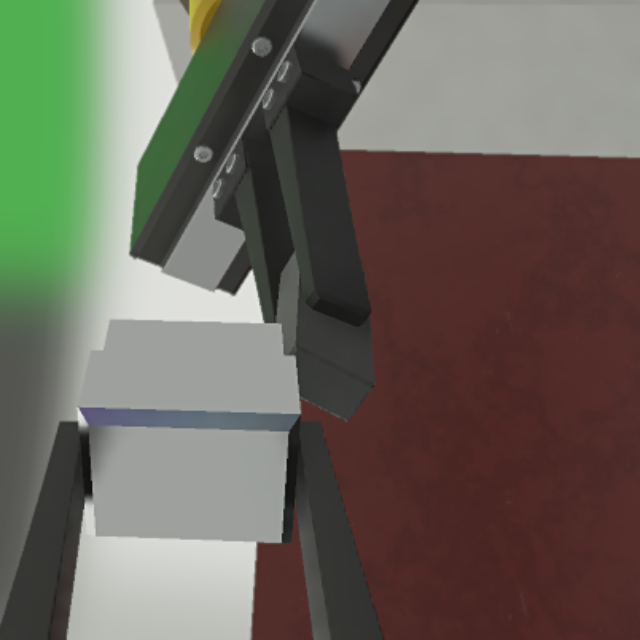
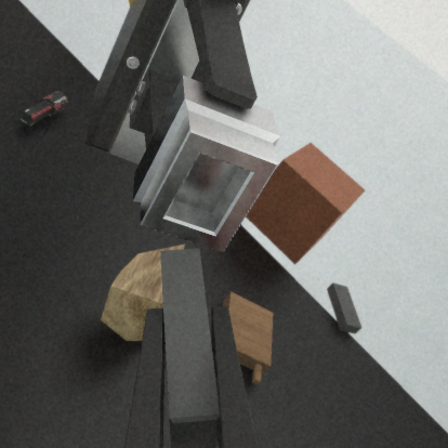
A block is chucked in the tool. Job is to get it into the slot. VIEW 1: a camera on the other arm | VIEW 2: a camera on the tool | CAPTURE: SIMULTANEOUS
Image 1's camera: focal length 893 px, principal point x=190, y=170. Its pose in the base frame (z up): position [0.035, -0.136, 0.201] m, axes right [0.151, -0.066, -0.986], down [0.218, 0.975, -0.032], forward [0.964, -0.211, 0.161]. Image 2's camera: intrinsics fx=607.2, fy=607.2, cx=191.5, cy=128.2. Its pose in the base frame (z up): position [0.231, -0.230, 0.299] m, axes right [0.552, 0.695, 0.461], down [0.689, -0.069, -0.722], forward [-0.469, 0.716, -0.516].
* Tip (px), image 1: x=322, y=385
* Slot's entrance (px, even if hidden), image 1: x=195, y=372
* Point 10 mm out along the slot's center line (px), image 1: x=197, y=335
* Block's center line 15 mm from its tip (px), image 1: x=322, y=336
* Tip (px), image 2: x=180, y=269
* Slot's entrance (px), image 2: x=207, y=195
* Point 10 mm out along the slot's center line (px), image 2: x=211, y=224
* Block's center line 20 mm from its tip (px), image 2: x=186, y=345
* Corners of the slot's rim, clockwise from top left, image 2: x=200, y=154, x=251, y=173, x=214, y=233, x=166, y=217
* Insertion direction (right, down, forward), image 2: [-0.04, -0.49, 0.87]
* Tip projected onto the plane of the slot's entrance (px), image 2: x=180, y=266
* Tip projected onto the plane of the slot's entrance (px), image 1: x=322, y=390
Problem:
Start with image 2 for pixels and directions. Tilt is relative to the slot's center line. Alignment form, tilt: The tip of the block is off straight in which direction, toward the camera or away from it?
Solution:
The tip is off straight by 7° toward the camera.
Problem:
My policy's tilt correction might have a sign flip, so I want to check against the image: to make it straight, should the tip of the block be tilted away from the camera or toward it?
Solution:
The tip should be tilted away from the camera.
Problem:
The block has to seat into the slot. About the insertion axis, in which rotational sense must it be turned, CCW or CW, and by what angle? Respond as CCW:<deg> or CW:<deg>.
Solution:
CW:26
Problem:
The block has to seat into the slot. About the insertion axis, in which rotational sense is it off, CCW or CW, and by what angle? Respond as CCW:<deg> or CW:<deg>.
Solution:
CCW:26
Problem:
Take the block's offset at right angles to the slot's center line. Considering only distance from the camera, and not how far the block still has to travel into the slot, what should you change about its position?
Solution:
Move it closer to the camera
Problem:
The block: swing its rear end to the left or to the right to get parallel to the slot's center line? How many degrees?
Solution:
Left, 2 degrees
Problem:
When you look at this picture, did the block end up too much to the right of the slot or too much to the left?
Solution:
left
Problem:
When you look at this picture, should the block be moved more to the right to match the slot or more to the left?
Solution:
right
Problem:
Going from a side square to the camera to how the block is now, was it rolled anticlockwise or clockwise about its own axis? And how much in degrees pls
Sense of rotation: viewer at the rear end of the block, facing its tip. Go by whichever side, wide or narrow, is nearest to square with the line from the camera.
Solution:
Clockwise, 2 degrees
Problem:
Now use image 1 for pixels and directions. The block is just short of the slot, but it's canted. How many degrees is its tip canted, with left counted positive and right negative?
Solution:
+5°
